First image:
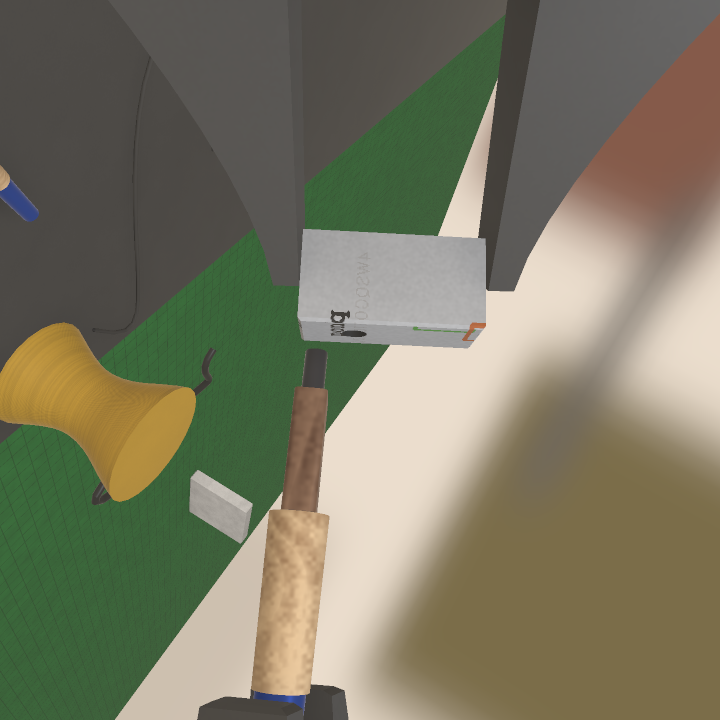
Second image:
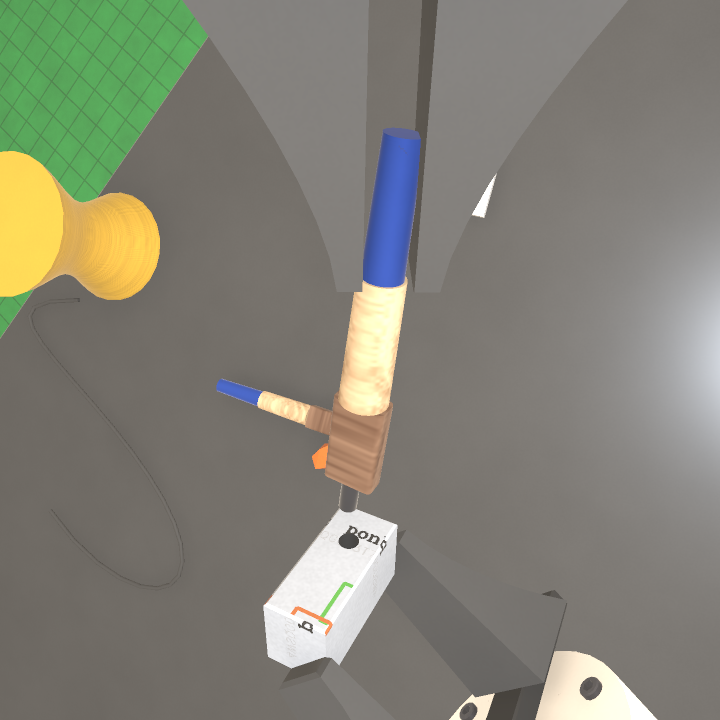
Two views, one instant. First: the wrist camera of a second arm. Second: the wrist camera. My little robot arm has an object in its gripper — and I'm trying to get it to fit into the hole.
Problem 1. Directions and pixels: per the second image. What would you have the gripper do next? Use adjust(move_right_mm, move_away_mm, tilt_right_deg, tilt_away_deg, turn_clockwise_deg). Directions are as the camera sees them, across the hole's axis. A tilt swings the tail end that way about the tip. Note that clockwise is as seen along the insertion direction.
adjust(0.3, -7.5, -6, 0, 0)
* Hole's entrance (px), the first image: (354, 333)
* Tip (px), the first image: (316, 351)
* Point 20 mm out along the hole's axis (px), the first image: (349, 449)
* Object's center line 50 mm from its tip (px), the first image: (283, 657)
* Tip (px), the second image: (347, 506)
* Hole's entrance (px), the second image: (348, 541)
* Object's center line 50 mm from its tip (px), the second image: (378, 300)
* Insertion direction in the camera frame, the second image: [-0.01, 0.85, 0.52]
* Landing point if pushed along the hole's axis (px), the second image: (347, 515)
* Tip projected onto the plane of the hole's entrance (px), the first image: (317, 337)
